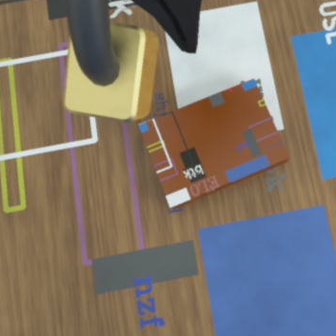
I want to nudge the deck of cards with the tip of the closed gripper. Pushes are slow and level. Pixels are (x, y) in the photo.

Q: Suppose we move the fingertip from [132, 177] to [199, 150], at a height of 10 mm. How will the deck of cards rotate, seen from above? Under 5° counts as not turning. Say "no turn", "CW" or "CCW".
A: no turn
